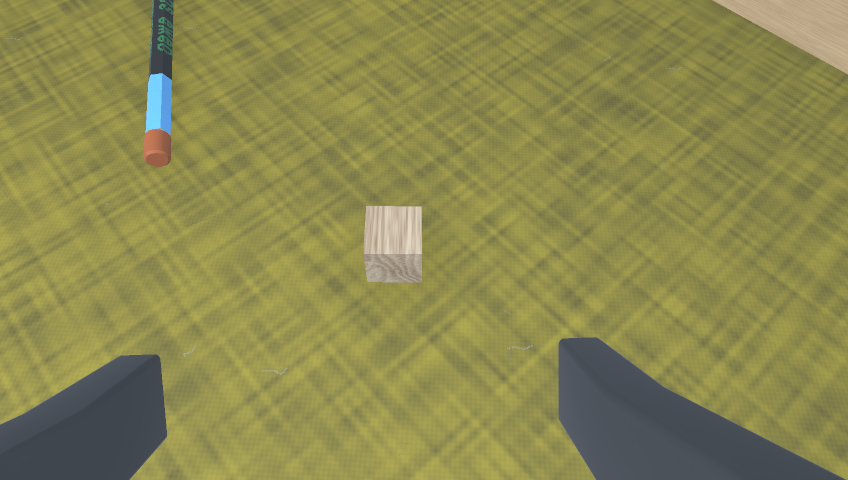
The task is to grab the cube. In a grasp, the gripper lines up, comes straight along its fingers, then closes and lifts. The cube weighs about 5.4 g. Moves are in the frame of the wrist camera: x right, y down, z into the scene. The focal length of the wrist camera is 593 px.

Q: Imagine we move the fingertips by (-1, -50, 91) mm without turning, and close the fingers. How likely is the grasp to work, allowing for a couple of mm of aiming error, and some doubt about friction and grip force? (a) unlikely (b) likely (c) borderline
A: c

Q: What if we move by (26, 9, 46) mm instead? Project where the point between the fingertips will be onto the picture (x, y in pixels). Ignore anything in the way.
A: (468, 380)
